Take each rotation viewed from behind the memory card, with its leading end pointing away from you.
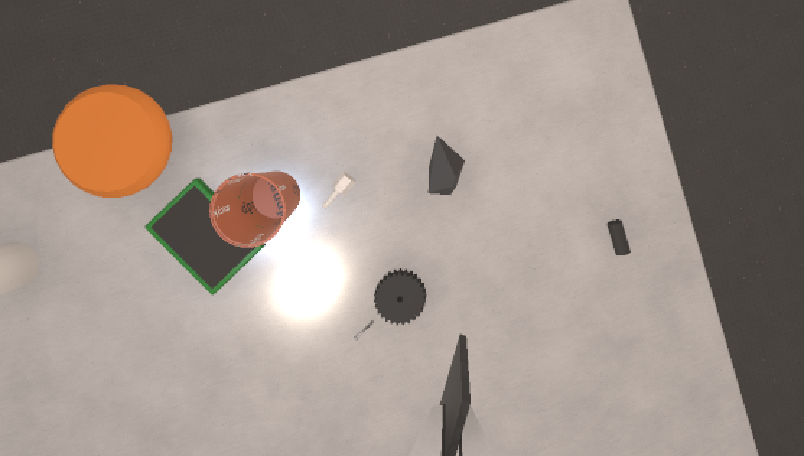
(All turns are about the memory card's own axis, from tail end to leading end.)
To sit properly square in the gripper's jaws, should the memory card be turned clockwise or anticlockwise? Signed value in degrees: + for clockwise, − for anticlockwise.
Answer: -16
